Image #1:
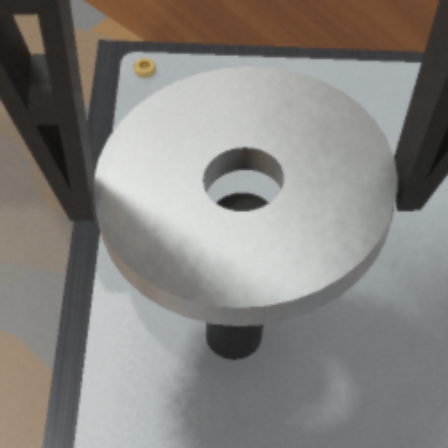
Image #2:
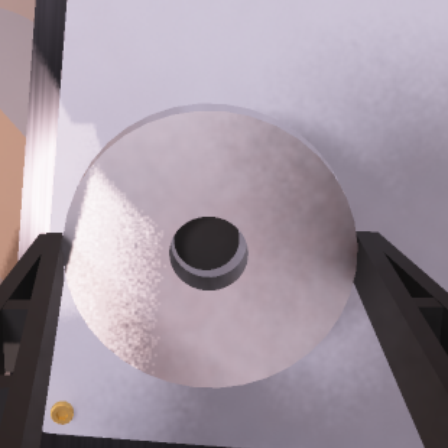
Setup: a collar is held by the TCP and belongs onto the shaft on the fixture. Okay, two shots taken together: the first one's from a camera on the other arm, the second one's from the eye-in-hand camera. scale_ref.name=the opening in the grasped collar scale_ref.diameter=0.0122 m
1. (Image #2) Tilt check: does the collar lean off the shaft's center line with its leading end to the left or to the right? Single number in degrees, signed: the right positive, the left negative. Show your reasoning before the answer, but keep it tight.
Leading end at [208, 241]
10 mm back along its center line: [208, 265]
If it were straight, that would be at [213, 265]
The difference has a component of 4.6 px to the left
At about 6.7 px/mm, that's 4.6 / 6.7 = 0.7 mm
Its rear end leans asin(0.7 / 10) = 4° that way, so its leading end points to the right
Final answer: 4

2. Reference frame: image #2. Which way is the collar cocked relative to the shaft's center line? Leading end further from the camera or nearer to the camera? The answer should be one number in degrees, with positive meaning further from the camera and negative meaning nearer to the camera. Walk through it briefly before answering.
If it were straight, the collar would be seen about 22° from end-on
It's seen about 21° from end-on
Its rear end leans 22 - 21 = 1° nearer to the camera, so its leading end points further from the camera
Final answer: 1

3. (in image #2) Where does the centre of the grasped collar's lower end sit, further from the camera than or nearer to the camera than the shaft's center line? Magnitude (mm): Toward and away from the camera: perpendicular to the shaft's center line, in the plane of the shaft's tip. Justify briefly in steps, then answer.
Image #2: leading end at [208, 241], shaft at [206, 239]
Image #1: leading end at [244, 201], shaft at [242, 219]
Let g be the gap along the axis, d the offset away from image #2's camera, and s the offset to the right in image #2
s ≈ 0.2 mm
In image #2 it looks 0.4 mm out along the axis: 0.37 g + 0.93 d = 0.4
In image #1 it looks 2.8 mm out along the axis: 0.61 g - 0.75 d + 0.25 s = 2.8
Solving: g = 3.4 mm, d = -0.9 mm
Final answer: nearer, 0.9 mm
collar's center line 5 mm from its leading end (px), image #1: [243, 180]
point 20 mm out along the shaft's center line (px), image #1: [249, 130]
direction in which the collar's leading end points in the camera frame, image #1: [0.08, 0.44, 0.89]
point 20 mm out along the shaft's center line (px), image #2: [216, 290]
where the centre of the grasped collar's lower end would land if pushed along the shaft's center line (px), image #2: [207, 234]
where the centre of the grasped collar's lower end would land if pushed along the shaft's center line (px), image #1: [242, 214]

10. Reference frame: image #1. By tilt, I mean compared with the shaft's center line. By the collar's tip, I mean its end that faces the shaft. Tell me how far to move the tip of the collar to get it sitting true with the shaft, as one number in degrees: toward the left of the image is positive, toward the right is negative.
4°

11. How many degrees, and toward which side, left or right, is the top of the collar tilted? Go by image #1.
4 degrees, left
